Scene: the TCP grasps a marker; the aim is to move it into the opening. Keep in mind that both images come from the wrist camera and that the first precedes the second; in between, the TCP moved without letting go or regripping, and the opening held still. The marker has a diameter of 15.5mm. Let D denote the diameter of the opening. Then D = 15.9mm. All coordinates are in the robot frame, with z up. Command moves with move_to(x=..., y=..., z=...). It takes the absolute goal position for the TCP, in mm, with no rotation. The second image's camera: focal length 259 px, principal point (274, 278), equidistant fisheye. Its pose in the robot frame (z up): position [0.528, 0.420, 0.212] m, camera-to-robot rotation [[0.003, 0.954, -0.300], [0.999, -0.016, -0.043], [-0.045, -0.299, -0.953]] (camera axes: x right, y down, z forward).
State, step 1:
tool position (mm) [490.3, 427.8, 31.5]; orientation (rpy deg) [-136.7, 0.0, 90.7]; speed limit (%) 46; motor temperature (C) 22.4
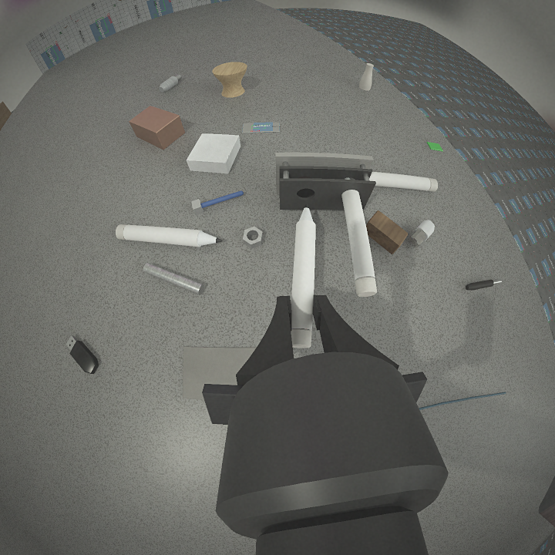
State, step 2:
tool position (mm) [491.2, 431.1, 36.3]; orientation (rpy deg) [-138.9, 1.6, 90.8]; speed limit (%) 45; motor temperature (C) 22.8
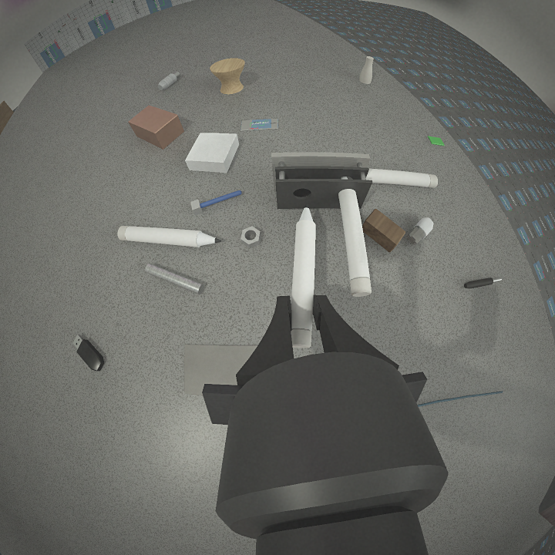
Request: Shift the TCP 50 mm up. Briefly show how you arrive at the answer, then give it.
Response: Now at [491.2, 431.1, 36.3]
Move by [0.0, 0.0, 50.0]
x: 491.2 + 0.0 = 491.2
y: 431.1 + 0.0 = 431.1
z: 36.3 + 50.0 = 86.3
Answer: move_to(x=491.2, y=431.1, z=86.3)
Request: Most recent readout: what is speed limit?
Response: 45%
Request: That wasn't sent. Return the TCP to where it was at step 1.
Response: move_to(x=490.3, y=427.8, z=31.5)
